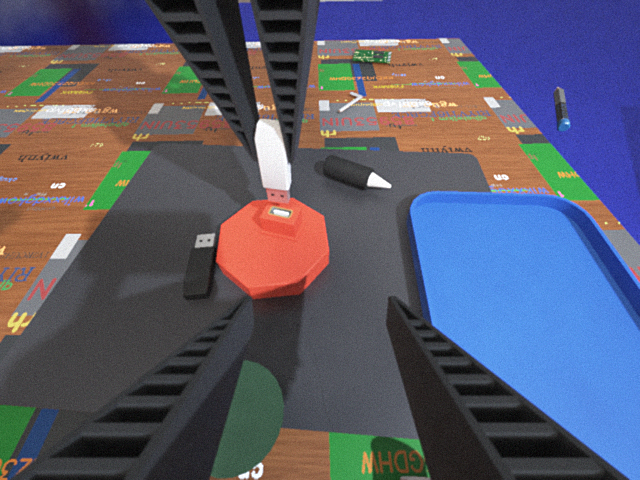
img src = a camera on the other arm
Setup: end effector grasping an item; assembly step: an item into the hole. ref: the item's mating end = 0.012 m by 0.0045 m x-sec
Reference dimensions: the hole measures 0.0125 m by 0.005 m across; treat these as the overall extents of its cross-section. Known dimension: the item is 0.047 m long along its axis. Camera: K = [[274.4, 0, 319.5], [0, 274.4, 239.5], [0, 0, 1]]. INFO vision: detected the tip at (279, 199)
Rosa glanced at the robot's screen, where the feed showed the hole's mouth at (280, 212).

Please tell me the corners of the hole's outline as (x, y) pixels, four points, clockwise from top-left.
(272, 207), (291, 211), (288, 217), (269, 213)

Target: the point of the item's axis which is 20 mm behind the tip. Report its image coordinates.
(275, 172)

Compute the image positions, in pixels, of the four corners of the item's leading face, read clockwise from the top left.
(270, 195), (290, 198), (288, 203), (268, 201)

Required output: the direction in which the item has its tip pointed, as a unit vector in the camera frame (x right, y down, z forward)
[-0.04, 0.59, 0.81]

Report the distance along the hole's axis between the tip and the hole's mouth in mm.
11 mm

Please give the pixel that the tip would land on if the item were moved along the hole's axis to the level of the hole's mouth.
(281, 212)

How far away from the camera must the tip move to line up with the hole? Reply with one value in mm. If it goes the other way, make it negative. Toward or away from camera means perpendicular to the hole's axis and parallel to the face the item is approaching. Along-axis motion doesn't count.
1

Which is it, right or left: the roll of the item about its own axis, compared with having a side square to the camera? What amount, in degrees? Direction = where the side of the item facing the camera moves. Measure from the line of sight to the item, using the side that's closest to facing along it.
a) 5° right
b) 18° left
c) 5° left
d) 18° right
b

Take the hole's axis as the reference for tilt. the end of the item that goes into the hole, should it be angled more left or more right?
right

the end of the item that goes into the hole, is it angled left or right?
left

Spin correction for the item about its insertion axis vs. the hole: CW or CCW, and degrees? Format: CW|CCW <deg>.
CW 8
